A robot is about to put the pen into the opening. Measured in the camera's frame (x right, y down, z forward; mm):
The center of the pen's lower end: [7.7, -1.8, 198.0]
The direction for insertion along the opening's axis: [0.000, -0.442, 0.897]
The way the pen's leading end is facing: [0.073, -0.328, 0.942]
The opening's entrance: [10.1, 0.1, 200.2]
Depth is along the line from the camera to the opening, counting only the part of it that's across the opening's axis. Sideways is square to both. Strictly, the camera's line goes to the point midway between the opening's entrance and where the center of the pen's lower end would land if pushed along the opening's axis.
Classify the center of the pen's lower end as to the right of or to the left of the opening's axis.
left
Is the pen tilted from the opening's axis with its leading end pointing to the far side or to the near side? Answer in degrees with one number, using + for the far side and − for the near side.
7
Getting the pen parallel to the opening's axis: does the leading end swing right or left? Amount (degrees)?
3° left
